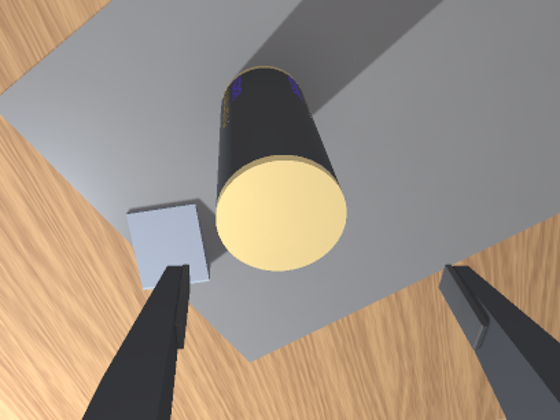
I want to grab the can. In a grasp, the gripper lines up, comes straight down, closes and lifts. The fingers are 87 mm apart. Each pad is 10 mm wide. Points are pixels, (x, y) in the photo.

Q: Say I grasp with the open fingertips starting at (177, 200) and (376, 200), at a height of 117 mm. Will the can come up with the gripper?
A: Yes
